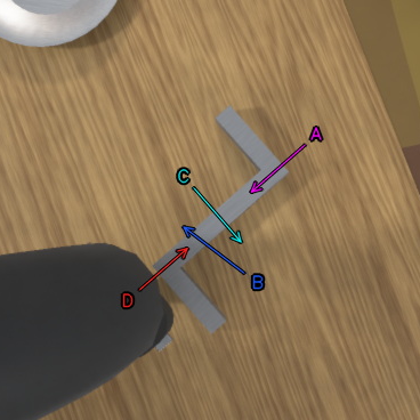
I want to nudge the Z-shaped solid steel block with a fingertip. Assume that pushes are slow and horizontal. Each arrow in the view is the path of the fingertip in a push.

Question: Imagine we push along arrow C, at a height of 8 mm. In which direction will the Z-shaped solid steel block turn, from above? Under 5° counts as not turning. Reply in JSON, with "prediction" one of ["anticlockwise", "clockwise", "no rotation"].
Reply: {"prediction": "no rotation"}
